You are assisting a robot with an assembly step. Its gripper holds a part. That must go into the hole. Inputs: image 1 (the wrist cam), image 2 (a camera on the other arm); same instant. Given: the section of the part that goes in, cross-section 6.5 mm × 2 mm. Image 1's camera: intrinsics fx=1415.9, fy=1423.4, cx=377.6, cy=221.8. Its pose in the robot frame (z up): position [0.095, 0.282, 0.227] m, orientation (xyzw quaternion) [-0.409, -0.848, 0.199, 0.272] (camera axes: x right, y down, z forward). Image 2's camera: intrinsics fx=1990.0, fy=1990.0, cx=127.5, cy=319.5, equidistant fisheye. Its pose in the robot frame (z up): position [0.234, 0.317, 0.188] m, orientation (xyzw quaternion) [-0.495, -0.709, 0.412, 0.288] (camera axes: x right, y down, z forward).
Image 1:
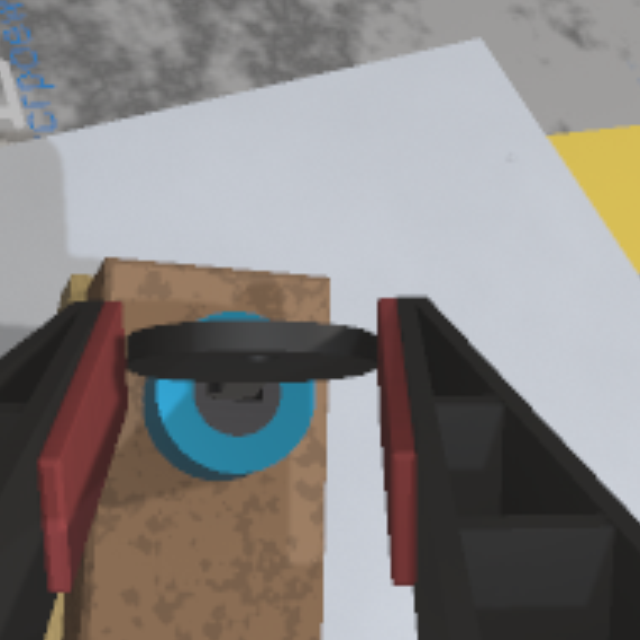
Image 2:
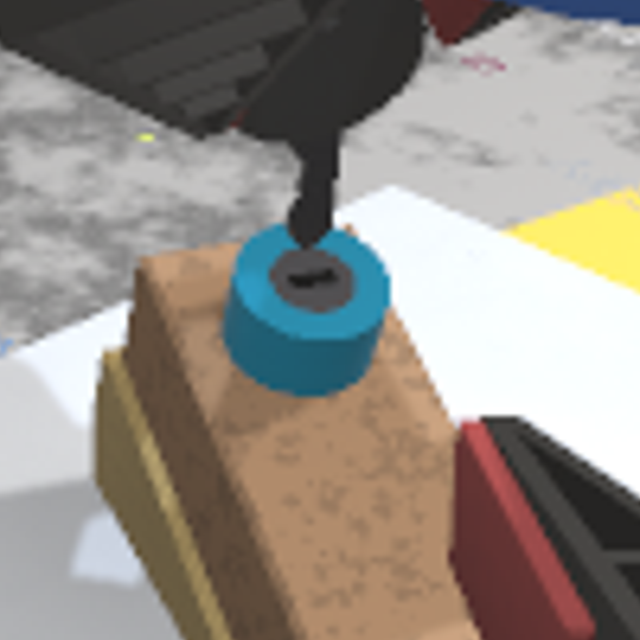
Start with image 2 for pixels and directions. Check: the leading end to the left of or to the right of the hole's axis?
left
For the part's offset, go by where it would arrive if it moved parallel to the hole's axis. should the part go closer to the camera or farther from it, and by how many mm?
farther from the camera, 3.3 mm
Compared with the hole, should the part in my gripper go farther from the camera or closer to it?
It should go farther from the camera.
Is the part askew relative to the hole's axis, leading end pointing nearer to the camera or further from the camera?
further
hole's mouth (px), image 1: (237, 391)
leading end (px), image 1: (227, 391)
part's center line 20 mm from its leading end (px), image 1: (240, 372)
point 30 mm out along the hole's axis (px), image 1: (292, 355)
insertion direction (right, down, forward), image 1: [-0.31, 0.25, 0.92]
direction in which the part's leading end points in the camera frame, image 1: [-0.18, 0.23, 0.96]
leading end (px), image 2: (306, 242)
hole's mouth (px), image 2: (313, 279)
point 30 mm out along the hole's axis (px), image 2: (352, 123)
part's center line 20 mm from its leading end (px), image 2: (314, 142)
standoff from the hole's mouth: 10.2 mm
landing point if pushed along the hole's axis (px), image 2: (294, 292)
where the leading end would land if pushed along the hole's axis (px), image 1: (211, 402)
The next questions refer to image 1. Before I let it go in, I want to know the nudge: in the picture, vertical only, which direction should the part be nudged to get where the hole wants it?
Up
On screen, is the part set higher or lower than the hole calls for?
lower
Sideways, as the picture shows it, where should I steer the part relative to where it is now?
Further right
